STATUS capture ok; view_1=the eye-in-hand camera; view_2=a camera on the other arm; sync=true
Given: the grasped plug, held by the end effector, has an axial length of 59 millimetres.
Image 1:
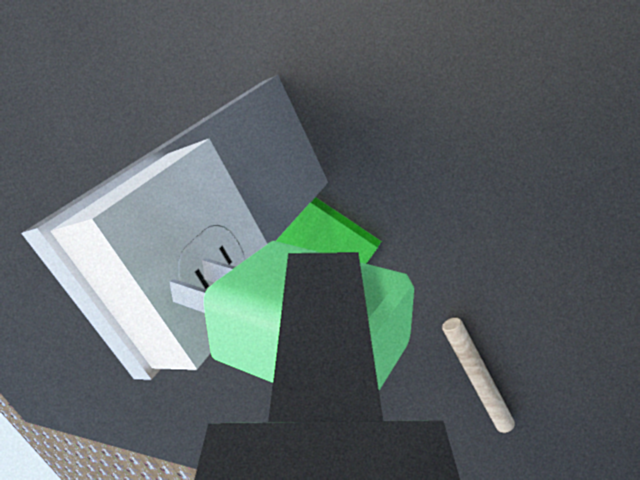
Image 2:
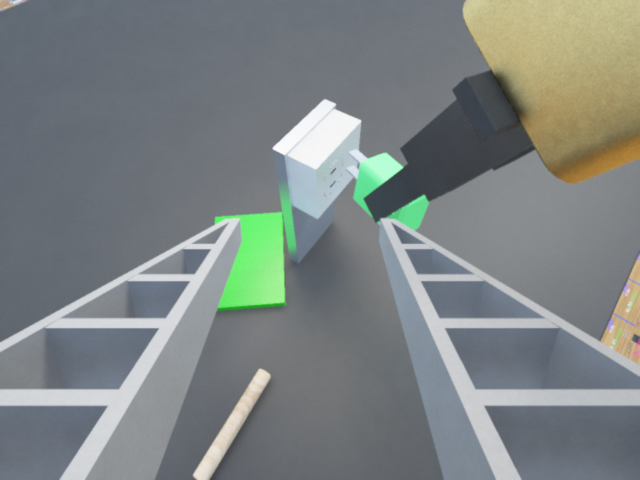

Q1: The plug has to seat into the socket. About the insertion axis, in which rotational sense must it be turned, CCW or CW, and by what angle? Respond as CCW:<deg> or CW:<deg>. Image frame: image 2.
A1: CCW:10
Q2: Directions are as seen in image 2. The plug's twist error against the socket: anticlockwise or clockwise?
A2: The twist error is clockwise.
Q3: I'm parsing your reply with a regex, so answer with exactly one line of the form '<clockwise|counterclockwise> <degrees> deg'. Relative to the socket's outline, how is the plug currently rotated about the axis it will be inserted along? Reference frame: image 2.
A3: clockwise 10 deg
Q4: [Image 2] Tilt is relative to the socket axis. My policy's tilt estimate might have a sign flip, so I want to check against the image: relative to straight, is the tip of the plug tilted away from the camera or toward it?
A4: The tip is tilted away from the camera.
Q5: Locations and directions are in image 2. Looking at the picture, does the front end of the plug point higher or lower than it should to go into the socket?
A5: higher
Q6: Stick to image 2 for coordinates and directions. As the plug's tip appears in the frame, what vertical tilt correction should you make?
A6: Tip tilted down
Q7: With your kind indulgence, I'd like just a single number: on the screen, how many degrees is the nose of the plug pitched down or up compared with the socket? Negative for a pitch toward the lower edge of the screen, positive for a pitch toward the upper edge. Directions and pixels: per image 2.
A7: +14°
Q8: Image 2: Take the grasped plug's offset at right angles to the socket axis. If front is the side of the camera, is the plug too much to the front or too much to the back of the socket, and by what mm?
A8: Too much to the front, 8.4 mm.
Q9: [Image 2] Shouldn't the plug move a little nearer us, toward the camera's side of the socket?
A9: No
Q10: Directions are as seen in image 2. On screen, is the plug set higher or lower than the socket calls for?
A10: higher
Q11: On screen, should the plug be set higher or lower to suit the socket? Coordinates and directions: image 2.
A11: lower
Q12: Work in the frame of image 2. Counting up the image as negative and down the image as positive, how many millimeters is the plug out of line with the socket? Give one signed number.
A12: -15.7 mm
